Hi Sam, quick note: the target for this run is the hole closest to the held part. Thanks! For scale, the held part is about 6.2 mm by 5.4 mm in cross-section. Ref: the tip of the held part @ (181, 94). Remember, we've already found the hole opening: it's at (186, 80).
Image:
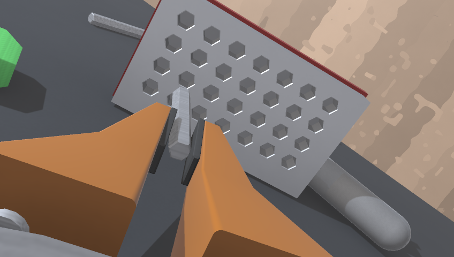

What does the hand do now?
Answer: Tilt the held part's back end 6° left, pivoting on its tip. Twist it 8° clockwise, as seen from its back end. Shift the held part 1.0 mm towards the camera. Then guide it straight in.
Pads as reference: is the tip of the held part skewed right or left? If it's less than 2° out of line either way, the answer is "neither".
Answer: left
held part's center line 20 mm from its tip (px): (180, 120)
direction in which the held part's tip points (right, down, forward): [-0.09, -0.45, 0.89]
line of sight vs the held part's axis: 22°
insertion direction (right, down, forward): [0.00, -0.39, 0.92]
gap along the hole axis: 14.6 mm
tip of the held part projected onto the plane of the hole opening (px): (185, 82)
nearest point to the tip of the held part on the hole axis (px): (182, 92)
